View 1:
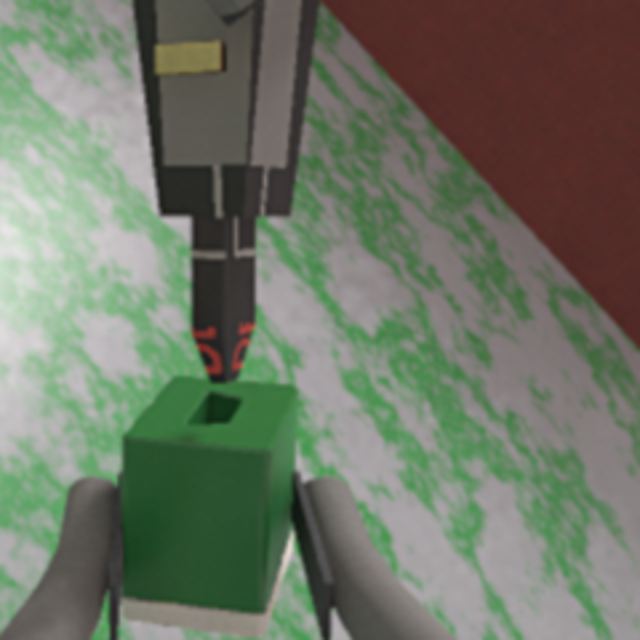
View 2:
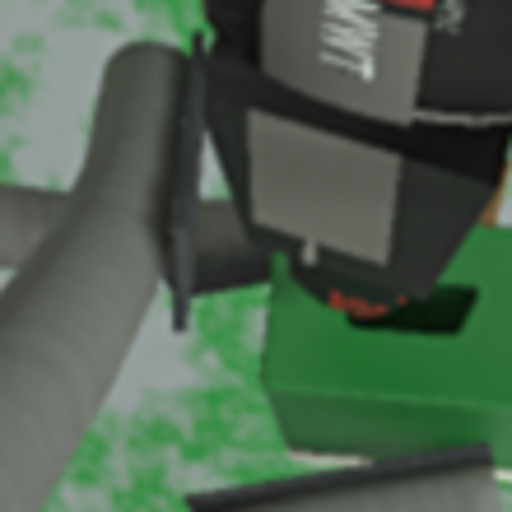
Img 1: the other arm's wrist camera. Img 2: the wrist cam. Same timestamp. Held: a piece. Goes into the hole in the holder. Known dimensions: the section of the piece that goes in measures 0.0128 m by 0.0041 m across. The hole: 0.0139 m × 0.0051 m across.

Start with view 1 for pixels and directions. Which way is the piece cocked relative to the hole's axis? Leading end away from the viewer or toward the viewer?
Toward
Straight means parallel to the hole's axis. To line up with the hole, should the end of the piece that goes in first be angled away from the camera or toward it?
away
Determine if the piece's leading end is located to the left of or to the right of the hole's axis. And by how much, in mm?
Right, 1.1 mm
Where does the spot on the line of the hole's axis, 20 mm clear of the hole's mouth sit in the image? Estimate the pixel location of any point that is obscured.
(219, 253)
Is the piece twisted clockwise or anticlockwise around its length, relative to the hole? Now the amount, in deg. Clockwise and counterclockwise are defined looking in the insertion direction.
Clockwise, 12°
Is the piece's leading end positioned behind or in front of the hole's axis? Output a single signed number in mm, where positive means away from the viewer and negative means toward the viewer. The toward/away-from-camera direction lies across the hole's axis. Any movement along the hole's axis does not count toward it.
-5.6
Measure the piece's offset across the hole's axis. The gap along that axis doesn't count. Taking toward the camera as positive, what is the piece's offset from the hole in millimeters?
5.6 mm
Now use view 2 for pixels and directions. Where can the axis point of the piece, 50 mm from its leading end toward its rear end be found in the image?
(374, 45)
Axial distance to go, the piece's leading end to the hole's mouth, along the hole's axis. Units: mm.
5.4 mm
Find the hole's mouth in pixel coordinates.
(404, 305)
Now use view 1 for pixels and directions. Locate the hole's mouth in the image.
(216, 408)
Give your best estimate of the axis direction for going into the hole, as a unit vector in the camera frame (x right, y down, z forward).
[-0.01, 0.97, 0.24]
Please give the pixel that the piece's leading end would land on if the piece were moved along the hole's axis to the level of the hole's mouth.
(224, 423)
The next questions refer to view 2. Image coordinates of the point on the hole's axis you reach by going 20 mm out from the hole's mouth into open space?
(390, 225)
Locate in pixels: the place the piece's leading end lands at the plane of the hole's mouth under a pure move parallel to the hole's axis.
(347, 322)
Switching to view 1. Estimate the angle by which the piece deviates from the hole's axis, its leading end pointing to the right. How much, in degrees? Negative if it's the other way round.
1
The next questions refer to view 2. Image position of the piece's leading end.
(342, 303)
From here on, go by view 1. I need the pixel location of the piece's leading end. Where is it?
(225, 380)
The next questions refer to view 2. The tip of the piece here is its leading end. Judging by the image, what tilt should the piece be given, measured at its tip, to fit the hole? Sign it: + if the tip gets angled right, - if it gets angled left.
8°
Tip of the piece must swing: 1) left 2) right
2
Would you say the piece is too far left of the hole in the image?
Yes
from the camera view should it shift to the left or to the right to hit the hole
to the right
